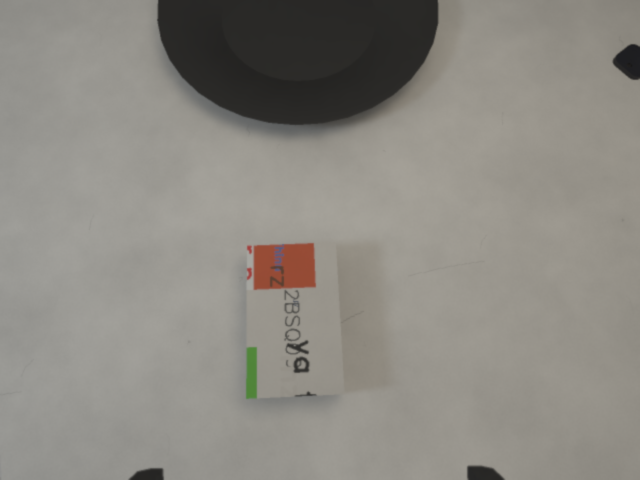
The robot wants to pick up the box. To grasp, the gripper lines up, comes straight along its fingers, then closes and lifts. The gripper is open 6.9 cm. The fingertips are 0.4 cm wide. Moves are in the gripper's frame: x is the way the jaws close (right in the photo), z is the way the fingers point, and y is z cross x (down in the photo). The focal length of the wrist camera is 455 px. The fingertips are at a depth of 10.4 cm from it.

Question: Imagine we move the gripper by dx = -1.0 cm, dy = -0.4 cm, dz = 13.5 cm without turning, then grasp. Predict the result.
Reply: The fingers miss it, and close on air.
